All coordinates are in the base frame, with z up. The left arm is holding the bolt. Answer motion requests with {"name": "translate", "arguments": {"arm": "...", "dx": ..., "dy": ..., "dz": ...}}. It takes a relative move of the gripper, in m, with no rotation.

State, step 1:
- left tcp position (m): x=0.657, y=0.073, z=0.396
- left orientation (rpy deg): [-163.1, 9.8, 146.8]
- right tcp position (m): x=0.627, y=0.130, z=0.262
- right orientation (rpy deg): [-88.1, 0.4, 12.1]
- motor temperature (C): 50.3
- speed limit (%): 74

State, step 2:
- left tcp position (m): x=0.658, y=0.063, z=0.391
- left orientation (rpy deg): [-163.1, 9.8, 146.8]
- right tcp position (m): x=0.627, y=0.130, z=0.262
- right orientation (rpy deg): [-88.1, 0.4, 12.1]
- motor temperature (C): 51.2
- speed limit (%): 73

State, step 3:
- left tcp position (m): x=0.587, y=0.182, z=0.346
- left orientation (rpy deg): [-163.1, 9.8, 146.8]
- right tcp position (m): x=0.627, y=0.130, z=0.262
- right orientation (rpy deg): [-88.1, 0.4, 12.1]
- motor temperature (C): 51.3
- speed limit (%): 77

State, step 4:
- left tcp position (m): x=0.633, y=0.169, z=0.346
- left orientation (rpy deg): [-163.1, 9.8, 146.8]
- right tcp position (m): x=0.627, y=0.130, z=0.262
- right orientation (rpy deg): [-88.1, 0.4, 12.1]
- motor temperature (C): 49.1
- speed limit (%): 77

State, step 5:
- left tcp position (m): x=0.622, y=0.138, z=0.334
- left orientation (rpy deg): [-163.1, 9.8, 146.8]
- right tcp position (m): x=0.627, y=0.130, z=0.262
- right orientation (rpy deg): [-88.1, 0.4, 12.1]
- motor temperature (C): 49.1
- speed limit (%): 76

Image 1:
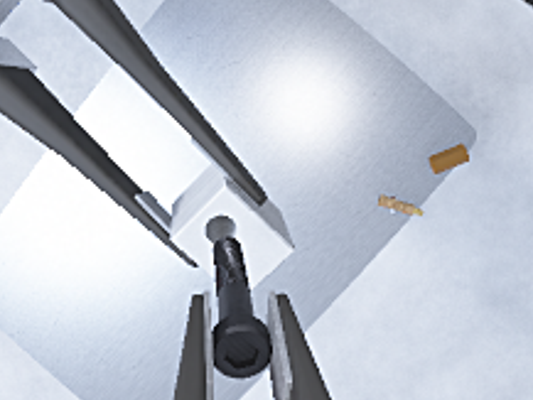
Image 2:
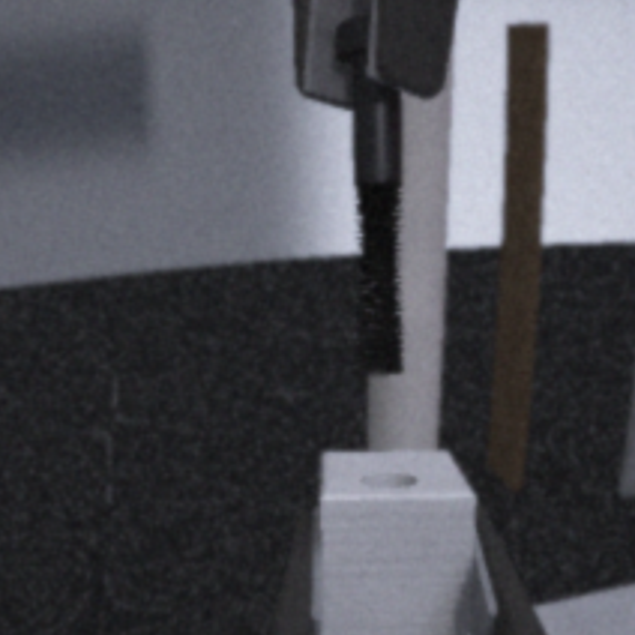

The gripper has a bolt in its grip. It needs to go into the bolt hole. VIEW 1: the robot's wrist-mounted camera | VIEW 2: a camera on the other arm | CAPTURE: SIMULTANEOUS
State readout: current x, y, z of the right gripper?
x=0.627, y=0.130, z=0.262
